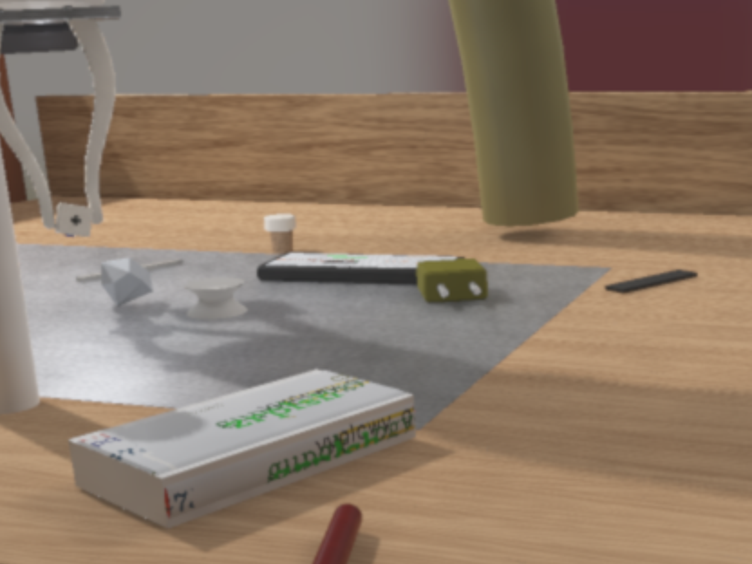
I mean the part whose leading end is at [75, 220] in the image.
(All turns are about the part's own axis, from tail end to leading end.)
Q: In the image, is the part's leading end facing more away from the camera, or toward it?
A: toward
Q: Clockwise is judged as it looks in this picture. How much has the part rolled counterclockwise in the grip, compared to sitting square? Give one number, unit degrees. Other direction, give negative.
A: -15
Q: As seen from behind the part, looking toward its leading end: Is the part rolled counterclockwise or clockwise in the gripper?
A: counterclockwise
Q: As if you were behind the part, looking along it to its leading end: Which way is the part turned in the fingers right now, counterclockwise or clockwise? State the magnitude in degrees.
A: counterclockwise, 15°
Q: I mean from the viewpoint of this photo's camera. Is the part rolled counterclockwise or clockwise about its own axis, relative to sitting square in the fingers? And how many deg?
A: clockwise, 15°
